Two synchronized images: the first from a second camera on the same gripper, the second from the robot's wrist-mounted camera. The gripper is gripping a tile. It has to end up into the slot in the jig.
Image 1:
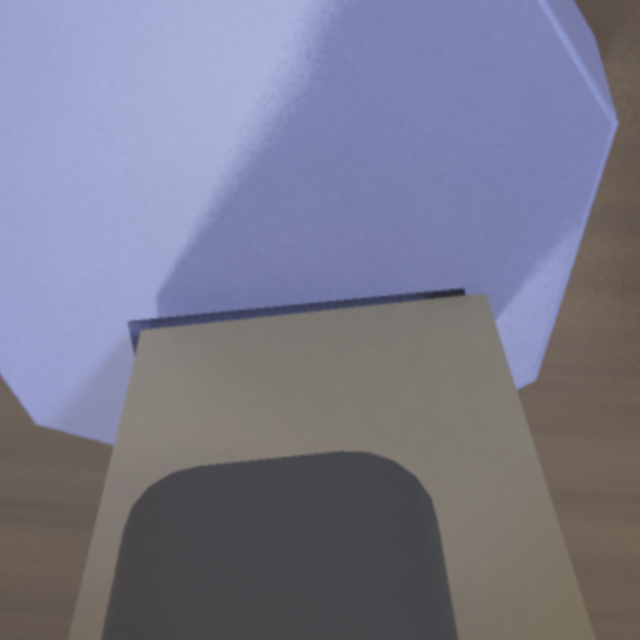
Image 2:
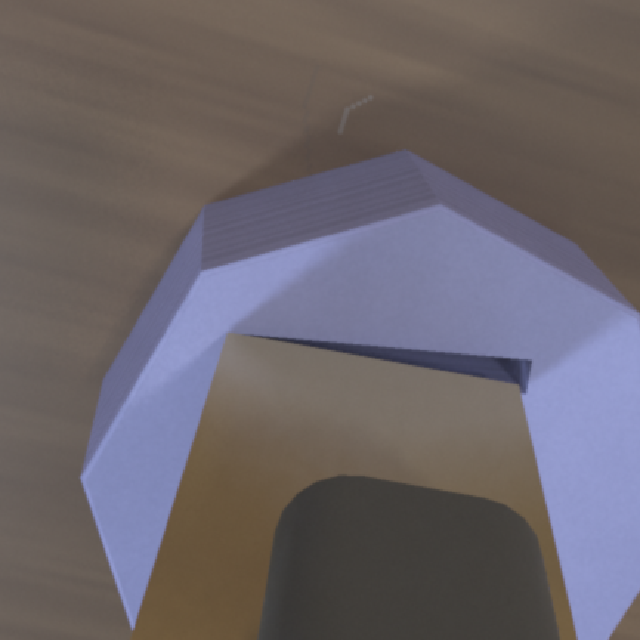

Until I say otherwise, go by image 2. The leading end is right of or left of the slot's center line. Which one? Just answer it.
Left
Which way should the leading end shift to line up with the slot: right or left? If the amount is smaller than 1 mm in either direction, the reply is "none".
Right
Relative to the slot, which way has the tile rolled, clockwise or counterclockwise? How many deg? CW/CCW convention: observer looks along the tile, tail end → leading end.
Clockwise, 2.7°
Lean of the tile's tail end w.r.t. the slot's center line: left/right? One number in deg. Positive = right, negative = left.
-7.5
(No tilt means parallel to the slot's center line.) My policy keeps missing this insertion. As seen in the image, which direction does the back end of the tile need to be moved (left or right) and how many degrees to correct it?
Right, 7.5 degrees
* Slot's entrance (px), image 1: (296, 324)
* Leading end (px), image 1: (315, 330)
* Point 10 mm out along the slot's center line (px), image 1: (285, 370)
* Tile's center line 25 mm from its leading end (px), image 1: (319, 447)
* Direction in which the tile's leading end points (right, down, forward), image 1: [0.00, -0.22, 0.98]
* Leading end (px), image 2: (370, 373)
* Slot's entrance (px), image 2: (387, 364)
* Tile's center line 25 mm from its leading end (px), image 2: (367, 473)
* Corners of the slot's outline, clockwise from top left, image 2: (243, 334), (532, 359), (526, 394), (238, 369)
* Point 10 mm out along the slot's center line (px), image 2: (398, 397)
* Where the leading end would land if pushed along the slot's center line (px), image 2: (368, 366)
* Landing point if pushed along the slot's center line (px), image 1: (317, 319)
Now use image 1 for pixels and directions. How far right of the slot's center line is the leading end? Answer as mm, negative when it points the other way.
2.2
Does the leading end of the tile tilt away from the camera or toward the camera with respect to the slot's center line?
Away
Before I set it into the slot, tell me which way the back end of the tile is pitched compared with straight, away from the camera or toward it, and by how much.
Toward the camera by 4.8°
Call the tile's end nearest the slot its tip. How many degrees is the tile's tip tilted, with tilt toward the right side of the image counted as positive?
-5.7°
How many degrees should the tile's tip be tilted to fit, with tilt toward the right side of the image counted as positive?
5.7°
